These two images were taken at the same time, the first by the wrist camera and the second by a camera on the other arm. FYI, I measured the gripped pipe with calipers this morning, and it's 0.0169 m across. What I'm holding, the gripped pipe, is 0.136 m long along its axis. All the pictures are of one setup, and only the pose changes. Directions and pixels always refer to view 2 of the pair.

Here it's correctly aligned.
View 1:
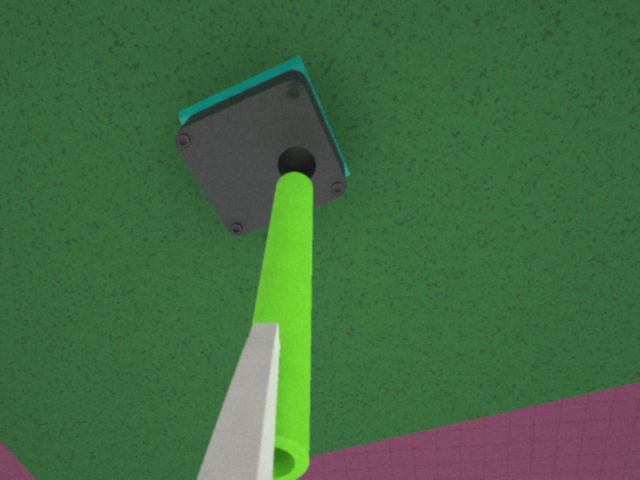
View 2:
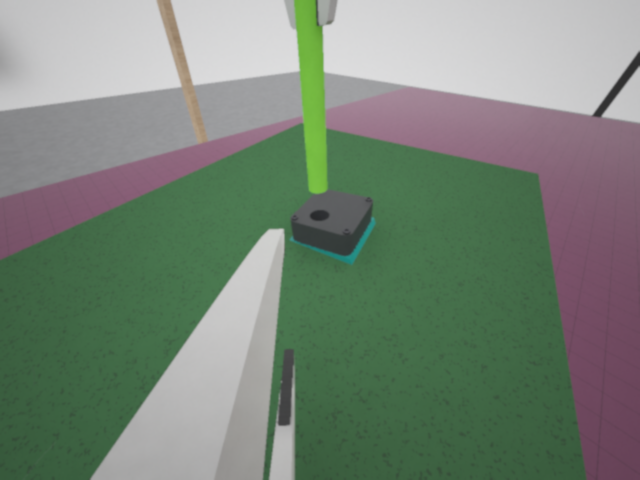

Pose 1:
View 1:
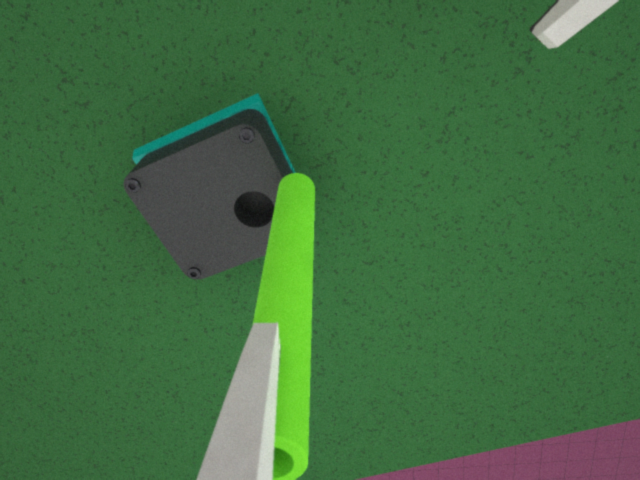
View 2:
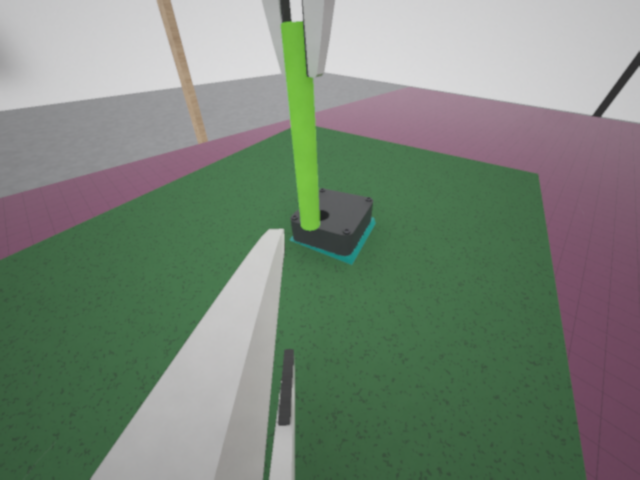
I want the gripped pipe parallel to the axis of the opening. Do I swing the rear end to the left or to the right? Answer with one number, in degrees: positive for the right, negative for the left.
-1

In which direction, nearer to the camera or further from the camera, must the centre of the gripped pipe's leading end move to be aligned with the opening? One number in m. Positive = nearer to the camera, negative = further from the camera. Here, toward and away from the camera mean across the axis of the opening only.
-0.0232
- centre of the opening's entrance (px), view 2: (319, 215)
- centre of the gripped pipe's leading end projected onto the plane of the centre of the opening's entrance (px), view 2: (310, 230)
